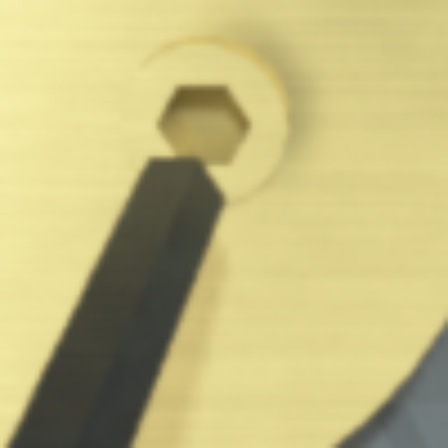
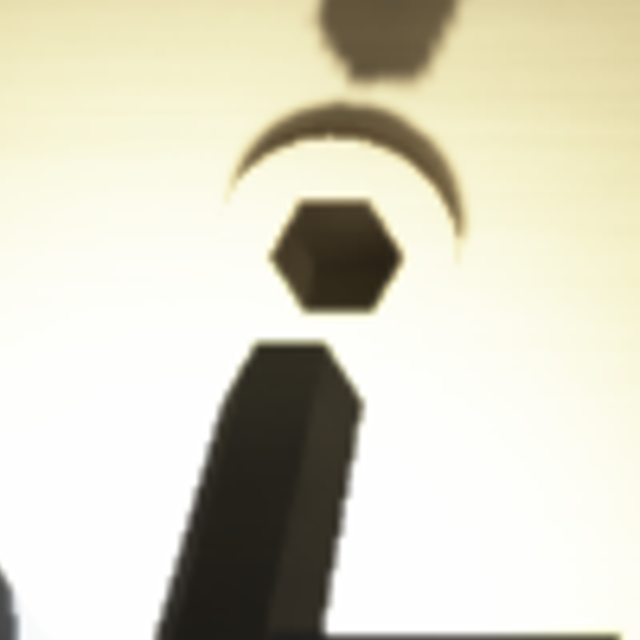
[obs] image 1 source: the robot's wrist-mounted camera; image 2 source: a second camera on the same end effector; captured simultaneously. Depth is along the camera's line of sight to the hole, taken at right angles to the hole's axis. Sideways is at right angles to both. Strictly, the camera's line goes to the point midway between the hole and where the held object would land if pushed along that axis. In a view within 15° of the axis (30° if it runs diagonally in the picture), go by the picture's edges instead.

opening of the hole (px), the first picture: [203, 125]
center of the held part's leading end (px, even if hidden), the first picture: [177, 196]
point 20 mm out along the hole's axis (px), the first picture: [169, 199]
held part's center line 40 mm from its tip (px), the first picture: [88, 402]
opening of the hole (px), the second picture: [336, 257]
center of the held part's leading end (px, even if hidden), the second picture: [293, 398]
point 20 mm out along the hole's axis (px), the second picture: [310, 378]
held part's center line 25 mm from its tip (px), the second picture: [250, 584]
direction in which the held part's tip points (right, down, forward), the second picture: [0.00, -0.45, 0.89]
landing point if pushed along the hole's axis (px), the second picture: [322, 268]
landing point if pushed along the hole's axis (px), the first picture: [213, 118]
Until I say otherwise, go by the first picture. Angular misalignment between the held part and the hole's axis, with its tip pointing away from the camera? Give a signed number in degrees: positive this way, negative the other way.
-1
